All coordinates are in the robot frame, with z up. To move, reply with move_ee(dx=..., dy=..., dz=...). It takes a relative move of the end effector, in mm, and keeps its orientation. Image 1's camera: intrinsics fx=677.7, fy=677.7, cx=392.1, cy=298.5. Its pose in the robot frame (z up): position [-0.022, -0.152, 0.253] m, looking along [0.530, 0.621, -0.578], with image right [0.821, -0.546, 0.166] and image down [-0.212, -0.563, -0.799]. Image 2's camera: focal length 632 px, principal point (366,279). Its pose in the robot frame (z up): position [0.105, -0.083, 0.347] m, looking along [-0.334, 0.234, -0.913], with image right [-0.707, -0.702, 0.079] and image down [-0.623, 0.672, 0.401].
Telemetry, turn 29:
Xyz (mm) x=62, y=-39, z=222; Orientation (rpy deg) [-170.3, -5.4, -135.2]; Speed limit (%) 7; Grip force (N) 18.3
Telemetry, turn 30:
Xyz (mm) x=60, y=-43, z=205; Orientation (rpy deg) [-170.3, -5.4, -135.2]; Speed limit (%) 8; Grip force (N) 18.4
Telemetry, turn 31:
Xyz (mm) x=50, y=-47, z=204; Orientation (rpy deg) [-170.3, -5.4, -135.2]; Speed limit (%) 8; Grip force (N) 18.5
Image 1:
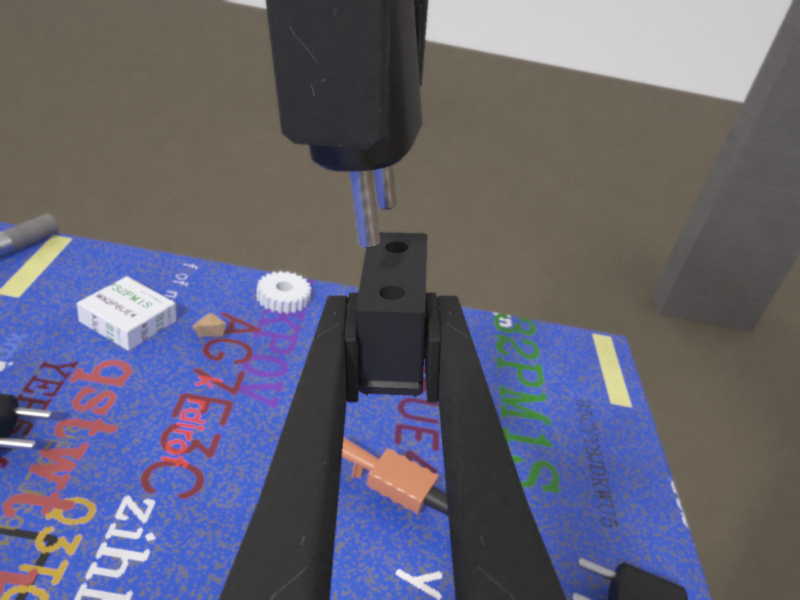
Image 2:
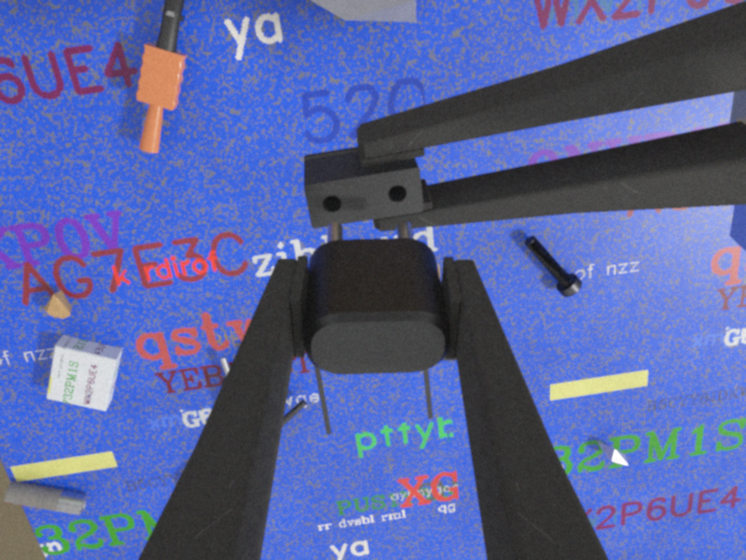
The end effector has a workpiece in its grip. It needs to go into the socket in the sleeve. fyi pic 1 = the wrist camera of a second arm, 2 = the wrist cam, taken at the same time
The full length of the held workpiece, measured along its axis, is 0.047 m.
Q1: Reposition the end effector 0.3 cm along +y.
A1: move_ee(dx=0, dy=3, dz=0)

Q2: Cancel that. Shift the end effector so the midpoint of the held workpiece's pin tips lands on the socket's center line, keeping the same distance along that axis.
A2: move_ee(dx=3, dy=-2, dz=1)

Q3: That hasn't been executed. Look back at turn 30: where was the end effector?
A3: x=60, y=-43, z=205

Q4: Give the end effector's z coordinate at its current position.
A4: 204
